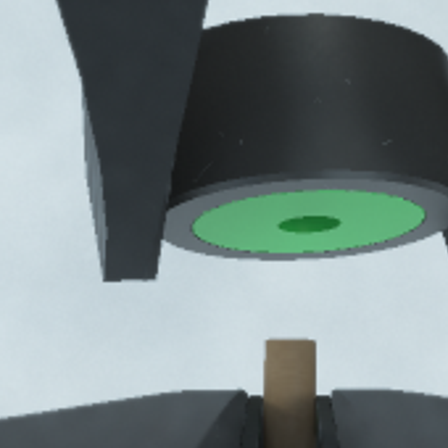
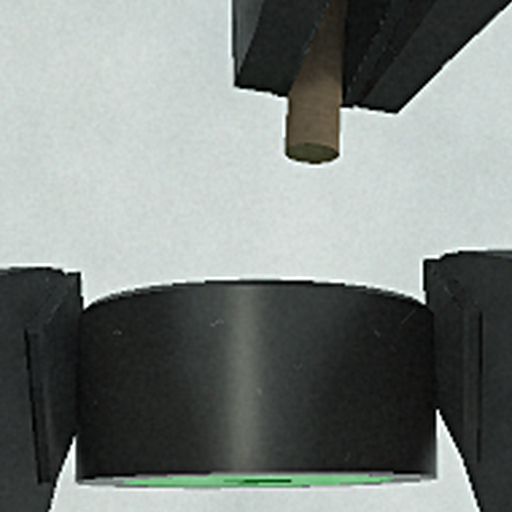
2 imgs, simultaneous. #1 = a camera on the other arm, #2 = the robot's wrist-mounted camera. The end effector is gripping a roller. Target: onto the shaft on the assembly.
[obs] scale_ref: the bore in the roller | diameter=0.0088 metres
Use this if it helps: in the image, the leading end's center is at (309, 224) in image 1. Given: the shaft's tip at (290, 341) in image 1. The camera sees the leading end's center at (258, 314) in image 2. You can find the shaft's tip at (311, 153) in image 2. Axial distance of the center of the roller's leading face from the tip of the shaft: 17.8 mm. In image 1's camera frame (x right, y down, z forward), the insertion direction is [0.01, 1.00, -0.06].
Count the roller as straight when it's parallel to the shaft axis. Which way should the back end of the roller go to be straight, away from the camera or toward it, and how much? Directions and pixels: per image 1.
Toward the camera, 2 degrees.

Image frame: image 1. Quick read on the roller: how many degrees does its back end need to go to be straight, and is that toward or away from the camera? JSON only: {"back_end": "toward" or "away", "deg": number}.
{"back_end": "toward", "deg": 2}

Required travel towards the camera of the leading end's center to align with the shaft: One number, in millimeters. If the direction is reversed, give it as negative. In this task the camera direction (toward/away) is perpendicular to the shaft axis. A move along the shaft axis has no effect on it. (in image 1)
11.0

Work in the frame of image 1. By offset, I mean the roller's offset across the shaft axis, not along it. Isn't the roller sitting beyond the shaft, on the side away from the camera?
Yes

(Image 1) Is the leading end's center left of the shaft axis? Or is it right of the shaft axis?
Right

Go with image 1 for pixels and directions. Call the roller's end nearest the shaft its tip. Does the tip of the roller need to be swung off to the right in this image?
No.

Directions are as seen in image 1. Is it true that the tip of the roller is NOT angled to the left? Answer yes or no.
yes

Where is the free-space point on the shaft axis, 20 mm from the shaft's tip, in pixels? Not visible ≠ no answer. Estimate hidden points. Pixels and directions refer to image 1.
(290, 188)

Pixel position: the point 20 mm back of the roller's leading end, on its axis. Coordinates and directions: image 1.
(299, 86)

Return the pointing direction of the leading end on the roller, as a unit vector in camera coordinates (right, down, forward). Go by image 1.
[0.09, 0.99, -0.09]

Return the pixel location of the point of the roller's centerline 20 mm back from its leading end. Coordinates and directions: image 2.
(258, 476)

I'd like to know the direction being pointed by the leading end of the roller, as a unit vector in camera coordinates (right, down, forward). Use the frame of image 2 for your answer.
[-0.02, -0.98, 0.18]

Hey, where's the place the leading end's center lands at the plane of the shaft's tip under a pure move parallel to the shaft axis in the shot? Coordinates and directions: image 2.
(266, 179)

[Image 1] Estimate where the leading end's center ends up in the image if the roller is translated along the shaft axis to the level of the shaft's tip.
(309, 351)

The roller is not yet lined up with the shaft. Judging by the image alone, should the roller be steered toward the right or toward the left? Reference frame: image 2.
Toward the right

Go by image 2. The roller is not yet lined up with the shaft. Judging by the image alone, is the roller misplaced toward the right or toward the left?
Toward the left
